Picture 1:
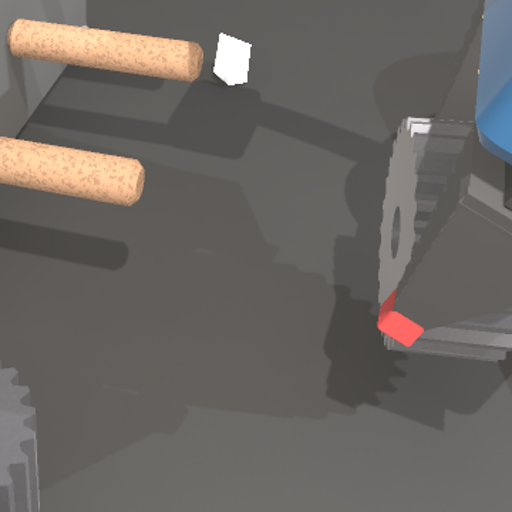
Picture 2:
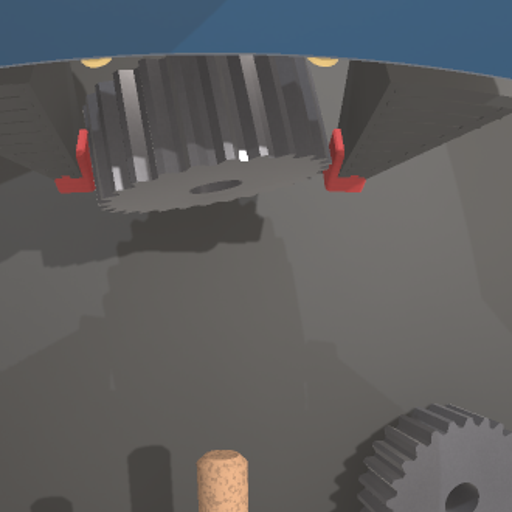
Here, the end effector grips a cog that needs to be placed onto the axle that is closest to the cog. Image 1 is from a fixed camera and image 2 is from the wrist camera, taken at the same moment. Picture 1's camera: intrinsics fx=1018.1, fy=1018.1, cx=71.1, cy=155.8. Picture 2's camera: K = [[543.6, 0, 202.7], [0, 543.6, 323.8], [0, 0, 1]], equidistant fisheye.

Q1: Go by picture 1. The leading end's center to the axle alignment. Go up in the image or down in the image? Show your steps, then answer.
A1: Leading end at (395,232), axle at (140,184)
Gap along the axis ≈ 62.6 mm
Pushed straight on, it lands at (139,187)
Its miss has a component of 3.0 px down in the image
Scale that way ≈ 3.95 px/mm
Offset = 3.0 / 3.95 = 0.8 mm
Answer: up
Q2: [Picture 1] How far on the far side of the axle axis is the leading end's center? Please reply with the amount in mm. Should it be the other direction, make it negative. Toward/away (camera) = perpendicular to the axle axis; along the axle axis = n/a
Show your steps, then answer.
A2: Picture 1: leading end at (395,232), axle at (140,184)
Picture 2: leading end at (215,187), axle at (221,454)
Let g be the gap along the axis, d the offset away from picture 1's camera, and s the offset downward in picture 1
s ≈ 0.8 mm
In picture 1 it looks 61.1 mm out along the axis: 0.98 g + 0.21 d = 61.1
In picture 2 it looks 1.1 mm across the axis (right is positive): -0.87 d + 0.5 s = 1.1
Solving: g = 62.5 mm, d = -0.8 mm
Answer: -0.8
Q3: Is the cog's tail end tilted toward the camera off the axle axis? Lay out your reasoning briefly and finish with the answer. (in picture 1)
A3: If it were straight, the cog would be seen about 92° from end-on
It's seen about 98° from end-on
Its tail end leans 98 - 92 = 6° away from the camera, so its leading end points toward the camera
Answer: no
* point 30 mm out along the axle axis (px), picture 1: (258,205)
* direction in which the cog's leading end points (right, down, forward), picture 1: [-0.98, -0.08, 0.17]
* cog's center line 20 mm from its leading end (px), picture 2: (200,106)
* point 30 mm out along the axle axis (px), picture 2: (217,328)
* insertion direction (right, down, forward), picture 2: [0.04, 1.00, 0.06]
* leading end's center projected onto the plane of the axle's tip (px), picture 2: (226,454)
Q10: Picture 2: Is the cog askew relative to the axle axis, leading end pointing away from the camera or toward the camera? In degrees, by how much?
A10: away, 1°
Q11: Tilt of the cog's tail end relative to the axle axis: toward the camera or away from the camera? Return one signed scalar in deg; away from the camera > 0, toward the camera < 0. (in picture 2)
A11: -1
